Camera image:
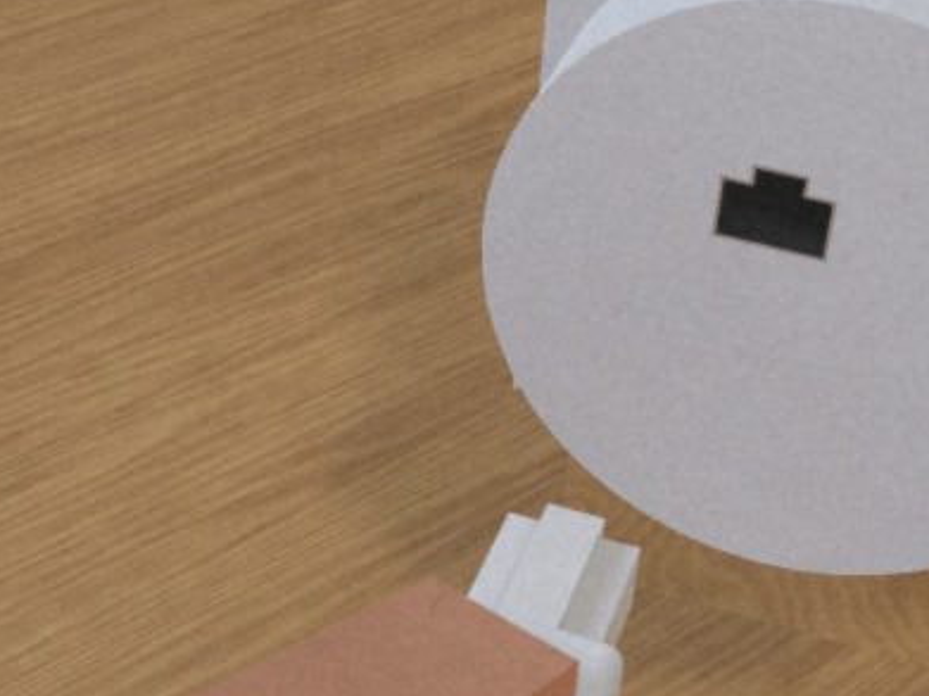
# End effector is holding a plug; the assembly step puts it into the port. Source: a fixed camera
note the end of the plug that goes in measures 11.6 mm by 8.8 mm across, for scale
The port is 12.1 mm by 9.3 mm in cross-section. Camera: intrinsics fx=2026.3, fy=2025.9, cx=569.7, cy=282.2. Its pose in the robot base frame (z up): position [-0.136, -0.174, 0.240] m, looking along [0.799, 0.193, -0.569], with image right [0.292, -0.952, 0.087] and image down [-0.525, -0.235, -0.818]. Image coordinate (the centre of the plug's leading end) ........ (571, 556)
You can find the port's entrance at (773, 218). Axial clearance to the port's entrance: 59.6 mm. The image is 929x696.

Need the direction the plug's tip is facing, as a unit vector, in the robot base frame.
[1.00, 0.00, 0.02]
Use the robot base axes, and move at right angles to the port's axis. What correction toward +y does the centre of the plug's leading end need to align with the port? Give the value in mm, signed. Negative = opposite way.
-4.7
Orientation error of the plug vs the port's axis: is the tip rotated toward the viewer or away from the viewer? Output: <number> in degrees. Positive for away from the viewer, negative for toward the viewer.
-1
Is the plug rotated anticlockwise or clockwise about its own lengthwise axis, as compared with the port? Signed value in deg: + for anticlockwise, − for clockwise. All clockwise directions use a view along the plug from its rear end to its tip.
0
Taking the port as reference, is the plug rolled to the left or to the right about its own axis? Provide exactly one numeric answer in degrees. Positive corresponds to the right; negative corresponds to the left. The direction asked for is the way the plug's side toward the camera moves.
0
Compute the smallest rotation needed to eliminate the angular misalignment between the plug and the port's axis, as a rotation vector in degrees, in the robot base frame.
[0, 1, 0]
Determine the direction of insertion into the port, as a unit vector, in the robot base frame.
[1.00, 0.00, 0.00]
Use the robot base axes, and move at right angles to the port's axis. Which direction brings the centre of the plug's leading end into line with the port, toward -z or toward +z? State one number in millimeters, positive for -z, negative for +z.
-0.2
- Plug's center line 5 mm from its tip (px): (554, 595)
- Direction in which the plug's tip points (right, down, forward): [0.29, -0.54, 0.79]
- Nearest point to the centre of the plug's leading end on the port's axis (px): (624, 569)
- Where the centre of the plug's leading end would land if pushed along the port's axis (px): (731, 210)
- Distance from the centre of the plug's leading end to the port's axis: 4.7 mm
